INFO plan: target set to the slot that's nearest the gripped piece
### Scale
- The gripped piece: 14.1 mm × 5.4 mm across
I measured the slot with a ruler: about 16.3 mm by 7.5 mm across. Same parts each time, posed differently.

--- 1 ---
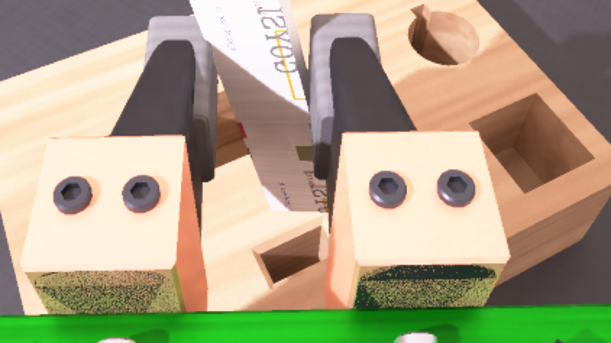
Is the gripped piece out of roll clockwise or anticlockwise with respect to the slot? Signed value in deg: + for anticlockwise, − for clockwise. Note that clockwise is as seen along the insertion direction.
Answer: -33.7

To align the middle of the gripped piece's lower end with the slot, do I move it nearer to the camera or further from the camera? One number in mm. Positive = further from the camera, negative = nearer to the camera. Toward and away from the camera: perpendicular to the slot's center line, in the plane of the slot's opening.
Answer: -3.9

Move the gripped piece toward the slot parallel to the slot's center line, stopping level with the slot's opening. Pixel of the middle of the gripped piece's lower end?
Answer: x=303, y=234

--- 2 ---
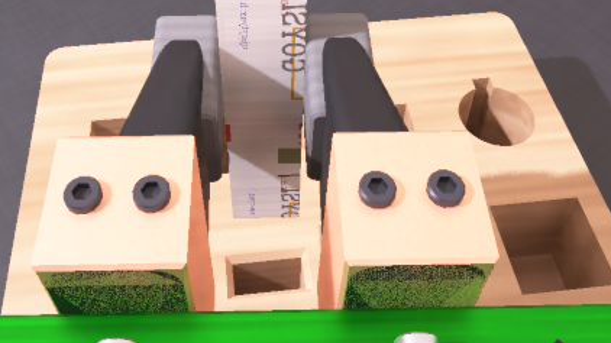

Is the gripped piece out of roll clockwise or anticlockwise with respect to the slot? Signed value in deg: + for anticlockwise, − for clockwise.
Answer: -4.9

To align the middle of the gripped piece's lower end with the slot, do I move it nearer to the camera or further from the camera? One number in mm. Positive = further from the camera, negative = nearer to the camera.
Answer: -4.6

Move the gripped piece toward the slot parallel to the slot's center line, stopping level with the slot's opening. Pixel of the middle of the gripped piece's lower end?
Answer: x=267, y=254

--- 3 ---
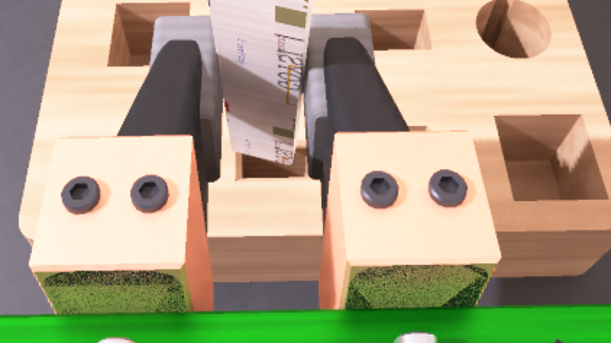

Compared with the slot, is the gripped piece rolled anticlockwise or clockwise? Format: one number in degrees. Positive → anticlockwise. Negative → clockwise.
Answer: -15.0

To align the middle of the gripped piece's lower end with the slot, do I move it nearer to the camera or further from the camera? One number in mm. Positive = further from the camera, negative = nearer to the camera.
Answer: 1.6

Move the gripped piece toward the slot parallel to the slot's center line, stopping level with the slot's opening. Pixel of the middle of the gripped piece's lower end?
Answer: x=264, y=166

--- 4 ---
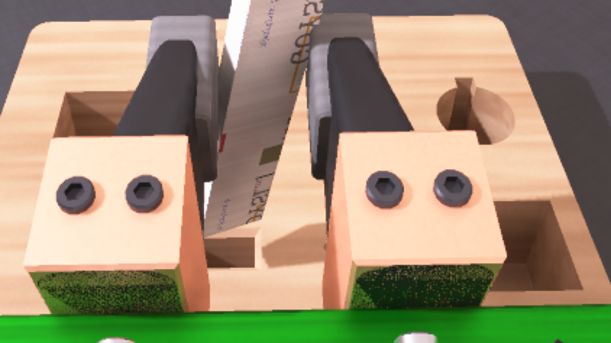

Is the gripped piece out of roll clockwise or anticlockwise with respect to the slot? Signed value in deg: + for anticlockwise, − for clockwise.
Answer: 24.4

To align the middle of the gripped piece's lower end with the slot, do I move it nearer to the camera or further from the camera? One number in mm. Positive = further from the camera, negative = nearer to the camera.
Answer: 1.4

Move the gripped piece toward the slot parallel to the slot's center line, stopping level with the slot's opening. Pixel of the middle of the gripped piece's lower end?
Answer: x=228, y=253

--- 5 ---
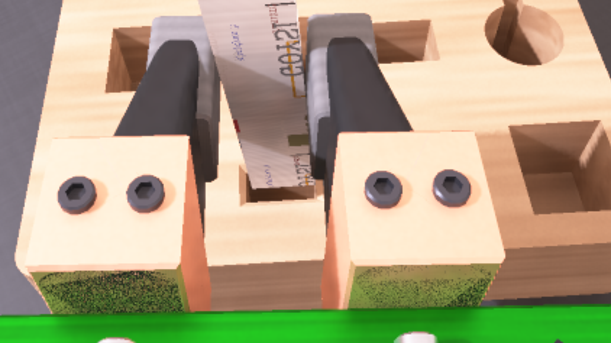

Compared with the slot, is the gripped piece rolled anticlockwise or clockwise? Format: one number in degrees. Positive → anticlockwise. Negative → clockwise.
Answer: -1.2

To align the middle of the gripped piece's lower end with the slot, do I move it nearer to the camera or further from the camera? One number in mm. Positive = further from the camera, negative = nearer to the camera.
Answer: 1.7

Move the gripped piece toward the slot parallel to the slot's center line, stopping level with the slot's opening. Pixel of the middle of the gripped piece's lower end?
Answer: x=284, y=189

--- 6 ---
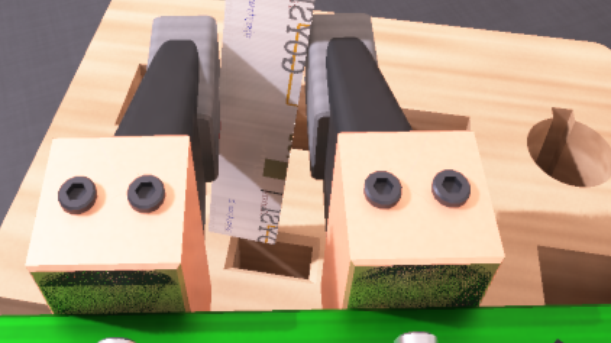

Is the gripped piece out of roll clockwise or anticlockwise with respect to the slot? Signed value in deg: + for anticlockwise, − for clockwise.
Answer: -0.1

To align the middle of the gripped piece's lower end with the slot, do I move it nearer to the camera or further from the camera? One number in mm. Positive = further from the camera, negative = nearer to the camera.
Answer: -2.5

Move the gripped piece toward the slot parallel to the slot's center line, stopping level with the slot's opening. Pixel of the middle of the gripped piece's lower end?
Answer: x=243, y=242

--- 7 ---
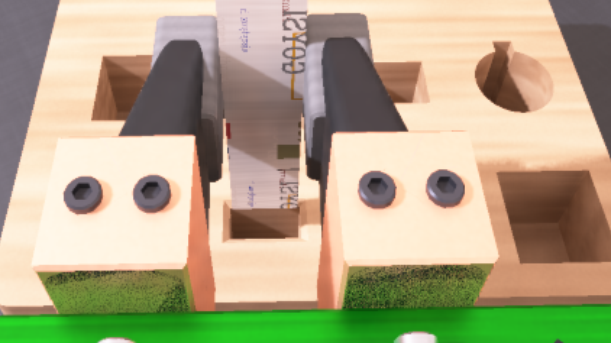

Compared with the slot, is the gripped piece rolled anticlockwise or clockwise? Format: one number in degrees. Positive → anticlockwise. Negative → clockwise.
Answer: 0.0

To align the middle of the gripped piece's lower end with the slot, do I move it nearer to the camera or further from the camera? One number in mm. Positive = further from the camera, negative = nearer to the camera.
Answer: 0.0

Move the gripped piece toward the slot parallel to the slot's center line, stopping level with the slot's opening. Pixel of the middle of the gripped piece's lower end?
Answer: x=265, y=220

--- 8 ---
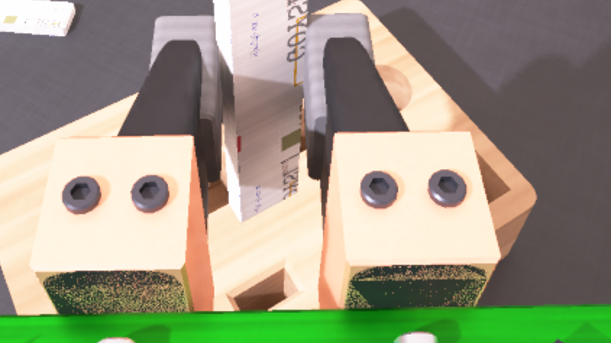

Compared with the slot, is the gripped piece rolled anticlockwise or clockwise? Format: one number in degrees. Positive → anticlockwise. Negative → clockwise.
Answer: 0.0

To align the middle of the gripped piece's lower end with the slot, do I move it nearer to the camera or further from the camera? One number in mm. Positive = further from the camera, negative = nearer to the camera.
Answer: 0.3

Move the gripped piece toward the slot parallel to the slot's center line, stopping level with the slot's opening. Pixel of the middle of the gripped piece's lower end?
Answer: x=265, y=293
